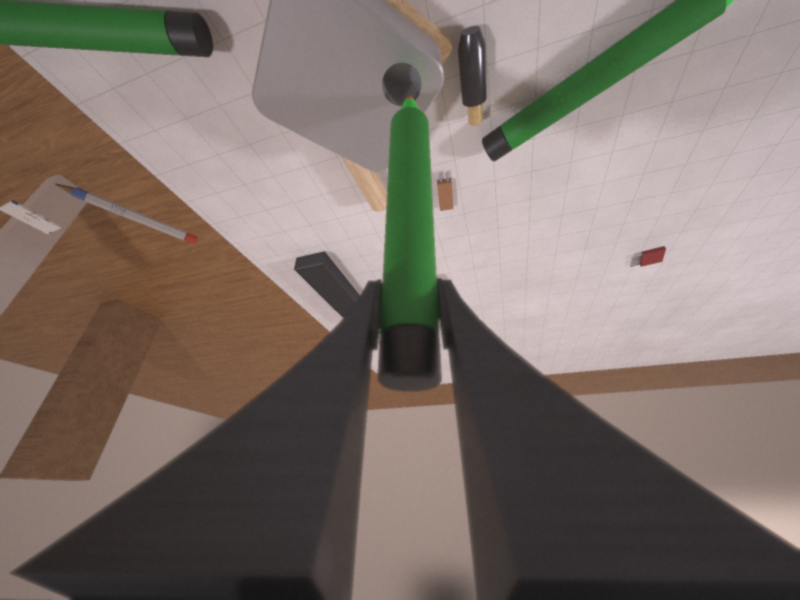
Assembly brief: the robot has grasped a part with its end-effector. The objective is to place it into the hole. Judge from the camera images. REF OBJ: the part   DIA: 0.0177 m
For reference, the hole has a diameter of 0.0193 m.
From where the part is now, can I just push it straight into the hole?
No. Shift the part 3.8 mm left and 5.1 mm to the near side. Then slide it straight in.

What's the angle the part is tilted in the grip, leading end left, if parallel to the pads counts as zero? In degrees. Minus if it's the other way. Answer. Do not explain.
-1
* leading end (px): (409, 96)
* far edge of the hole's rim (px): (402, 106)
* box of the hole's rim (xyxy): [382, 62, 421, 106]
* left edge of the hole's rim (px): (381, 86)
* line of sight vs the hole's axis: 24°
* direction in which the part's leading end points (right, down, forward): [0.02, -0.87, 0.50]

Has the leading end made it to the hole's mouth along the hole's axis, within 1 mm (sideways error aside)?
yes
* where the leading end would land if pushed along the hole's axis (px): (409, 96)
